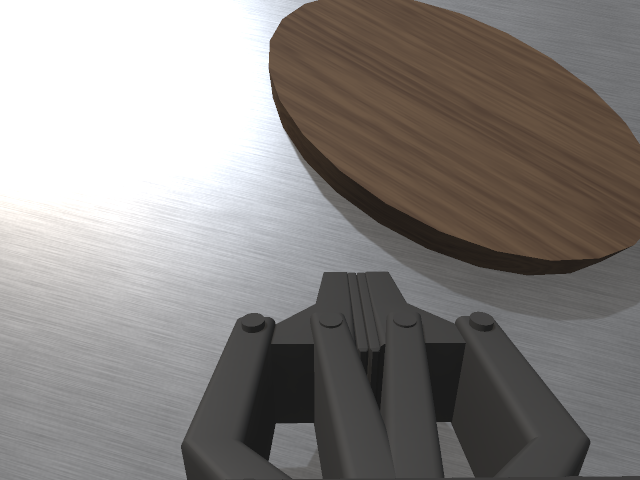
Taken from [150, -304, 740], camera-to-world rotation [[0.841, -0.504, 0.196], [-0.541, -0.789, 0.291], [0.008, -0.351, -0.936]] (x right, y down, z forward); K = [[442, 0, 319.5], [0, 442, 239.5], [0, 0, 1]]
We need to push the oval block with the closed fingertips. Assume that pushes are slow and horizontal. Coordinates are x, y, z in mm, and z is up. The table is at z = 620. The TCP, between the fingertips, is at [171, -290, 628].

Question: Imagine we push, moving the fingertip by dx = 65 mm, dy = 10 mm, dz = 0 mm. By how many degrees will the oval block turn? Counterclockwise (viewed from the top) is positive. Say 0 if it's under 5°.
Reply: 35

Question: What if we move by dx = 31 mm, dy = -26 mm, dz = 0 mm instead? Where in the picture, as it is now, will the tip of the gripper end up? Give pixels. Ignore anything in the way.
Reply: [512, 326]

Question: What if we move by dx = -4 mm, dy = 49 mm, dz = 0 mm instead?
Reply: [247, 172]

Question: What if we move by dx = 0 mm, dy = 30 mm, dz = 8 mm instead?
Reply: [292, 203]

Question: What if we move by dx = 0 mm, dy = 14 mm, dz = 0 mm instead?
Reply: [324, 262]

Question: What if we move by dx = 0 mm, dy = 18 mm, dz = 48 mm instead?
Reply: [316, 157]
